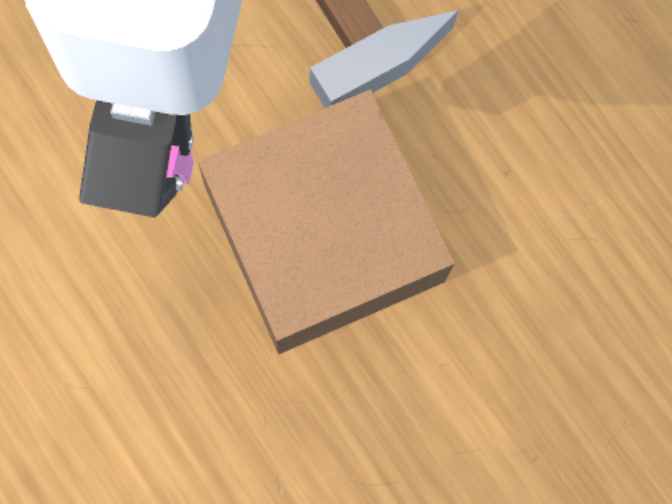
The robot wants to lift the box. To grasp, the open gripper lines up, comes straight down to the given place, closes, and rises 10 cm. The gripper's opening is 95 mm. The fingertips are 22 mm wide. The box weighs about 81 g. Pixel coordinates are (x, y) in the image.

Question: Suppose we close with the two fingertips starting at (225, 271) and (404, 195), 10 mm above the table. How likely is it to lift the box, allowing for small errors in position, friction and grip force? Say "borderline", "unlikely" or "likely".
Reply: borderline
